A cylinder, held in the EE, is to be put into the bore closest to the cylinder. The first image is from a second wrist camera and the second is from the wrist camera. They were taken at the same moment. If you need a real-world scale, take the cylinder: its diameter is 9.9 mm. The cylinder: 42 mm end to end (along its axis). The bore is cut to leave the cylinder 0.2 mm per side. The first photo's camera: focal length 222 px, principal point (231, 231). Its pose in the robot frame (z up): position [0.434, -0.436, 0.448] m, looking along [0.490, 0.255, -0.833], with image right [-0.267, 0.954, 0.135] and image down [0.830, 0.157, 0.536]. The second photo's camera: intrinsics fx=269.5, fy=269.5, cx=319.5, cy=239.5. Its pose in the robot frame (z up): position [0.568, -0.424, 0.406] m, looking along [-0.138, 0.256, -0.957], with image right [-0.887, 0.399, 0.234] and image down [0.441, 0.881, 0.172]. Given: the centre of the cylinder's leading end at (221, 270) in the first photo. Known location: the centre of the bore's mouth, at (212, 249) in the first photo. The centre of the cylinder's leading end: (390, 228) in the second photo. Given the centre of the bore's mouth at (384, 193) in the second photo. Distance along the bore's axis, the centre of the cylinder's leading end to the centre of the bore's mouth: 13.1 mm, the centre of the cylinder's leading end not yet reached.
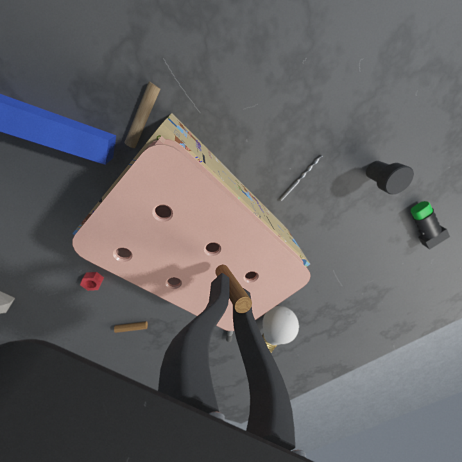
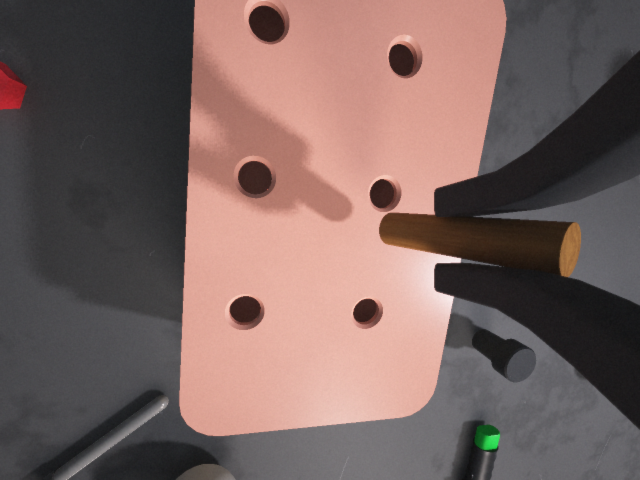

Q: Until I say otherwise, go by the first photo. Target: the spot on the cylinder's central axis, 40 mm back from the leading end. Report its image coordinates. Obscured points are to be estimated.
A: (242, 303)
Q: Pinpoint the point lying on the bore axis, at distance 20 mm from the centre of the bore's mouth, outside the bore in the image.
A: (214, 267)
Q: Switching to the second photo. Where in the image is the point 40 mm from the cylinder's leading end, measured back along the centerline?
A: (557, 248)
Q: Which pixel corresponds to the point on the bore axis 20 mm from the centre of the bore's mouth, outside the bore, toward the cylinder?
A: (418, 194)
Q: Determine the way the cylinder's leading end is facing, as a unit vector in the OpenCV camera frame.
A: [-0.53, -0.13, 0.84]
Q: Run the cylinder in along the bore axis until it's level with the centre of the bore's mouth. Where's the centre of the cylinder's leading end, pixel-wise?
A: (372, 223)
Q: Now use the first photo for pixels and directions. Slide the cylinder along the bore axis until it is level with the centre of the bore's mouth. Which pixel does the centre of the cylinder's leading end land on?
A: (220, 259)
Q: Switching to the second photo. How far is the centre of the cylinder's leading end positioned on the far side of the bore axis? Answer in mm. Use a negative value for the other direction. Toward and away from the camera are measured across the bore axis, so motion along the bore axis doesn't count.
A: -2.7
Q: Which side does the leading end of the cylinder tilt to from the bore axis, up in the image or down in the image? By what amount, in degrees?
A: Down, 4°
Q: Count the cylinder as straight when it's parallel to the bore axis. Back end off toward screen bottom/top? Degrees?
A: Toward screen top, 4°
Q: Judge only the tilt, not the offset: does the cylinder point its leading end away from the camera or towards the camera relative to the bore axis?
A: Towards
